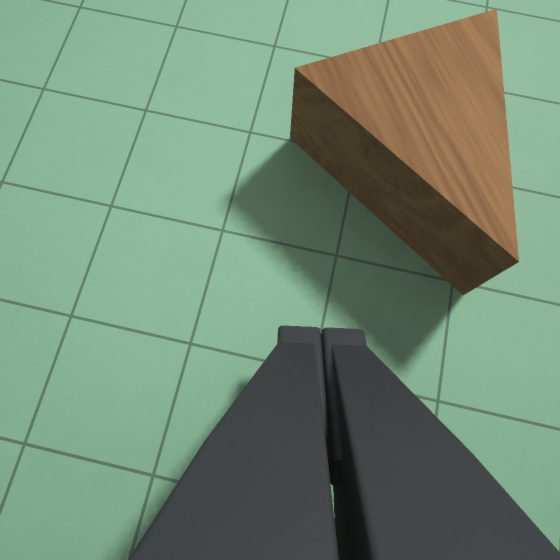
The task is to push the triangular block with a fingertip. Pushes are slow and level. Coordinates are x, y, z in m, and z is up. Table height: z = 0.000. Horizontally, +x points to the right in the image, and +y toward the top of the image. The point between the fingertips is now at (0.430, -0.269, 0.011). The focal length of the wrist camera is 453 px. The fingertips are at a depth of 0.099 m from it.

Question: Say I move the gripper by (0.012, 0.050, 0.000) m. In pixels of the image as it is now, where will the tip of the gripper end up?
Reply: (363, 137)

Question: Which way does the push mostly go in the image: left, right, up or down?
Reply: up

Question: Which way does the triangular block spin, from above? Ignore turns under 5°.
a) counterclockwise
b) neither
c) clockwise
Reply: c

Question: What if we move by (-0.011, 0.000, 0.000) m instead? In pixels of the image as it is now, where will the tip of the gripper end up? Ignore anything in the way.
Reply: (271, 338)

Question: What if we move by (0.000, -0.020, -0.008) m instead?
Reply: (318, 431)

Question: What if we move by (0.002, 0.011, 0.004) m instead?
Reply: (327, 283)

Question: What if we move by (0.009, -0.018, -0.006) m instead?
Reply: (360, 424)
